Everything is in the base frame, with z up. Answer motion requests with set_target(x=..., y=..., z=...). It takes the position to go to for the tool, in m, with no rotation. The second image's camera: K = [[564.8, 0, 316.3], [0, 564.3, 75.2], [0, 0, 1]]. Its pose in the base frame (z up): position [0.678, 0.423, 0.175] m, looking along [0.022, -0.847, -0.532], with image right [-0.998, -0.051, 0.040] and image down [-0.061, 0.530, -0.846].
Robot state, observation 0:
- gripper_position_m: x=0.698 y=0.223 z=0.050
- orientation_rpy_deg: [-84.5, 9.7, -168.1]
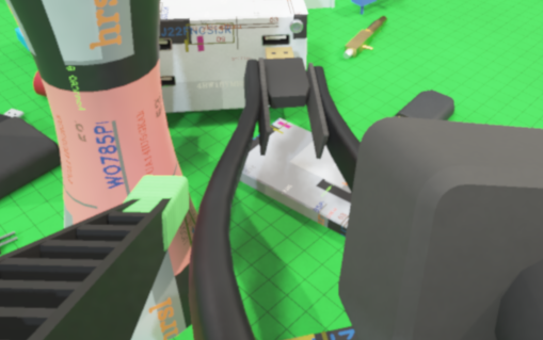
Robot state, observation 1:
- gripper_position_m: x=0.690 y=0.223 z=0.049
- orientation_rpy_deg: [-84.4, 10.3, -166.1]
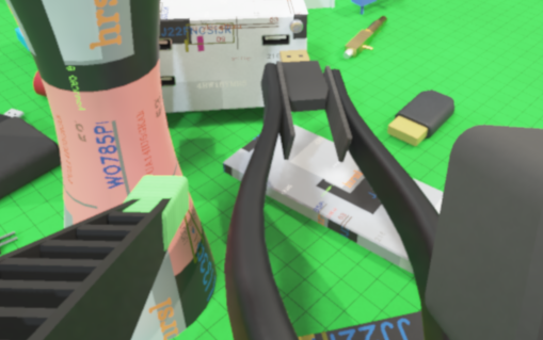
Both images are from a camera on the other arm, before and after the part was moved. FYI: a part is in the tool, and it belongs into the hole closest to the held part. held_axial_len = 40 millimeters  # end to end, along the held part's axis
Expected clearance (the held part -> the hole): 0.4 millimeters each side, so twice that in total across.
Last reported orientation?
[-84.4, 10.3, -166.1]

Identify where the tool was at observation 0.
x=0.698 y=0.223 z=0.050
